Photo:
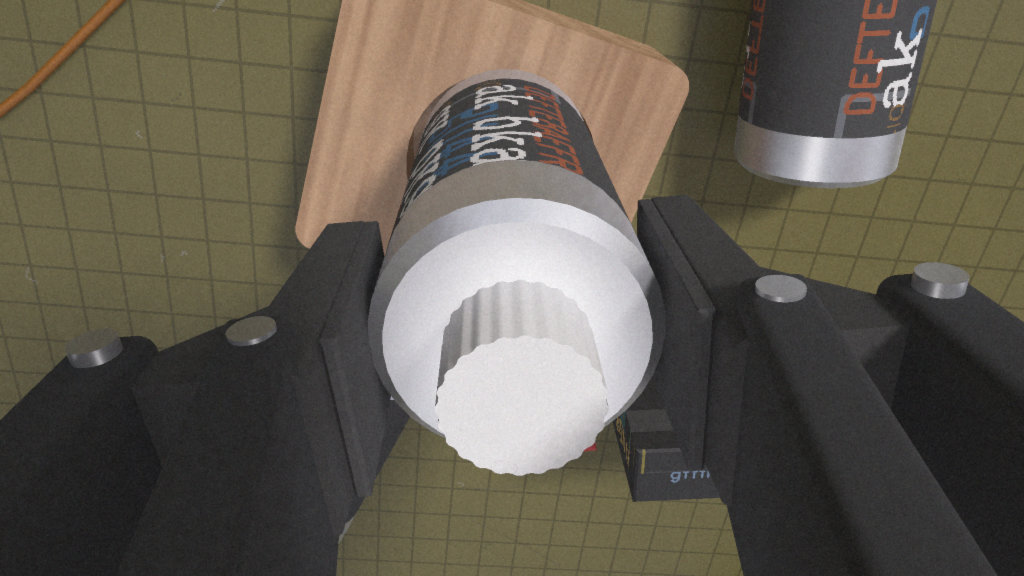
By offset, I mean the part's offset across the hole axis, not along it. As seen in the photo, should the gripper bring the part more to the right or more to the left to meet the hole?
It should bring it more to the left.
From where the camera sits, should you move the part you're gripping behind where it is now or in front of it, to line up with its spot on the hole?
Behind
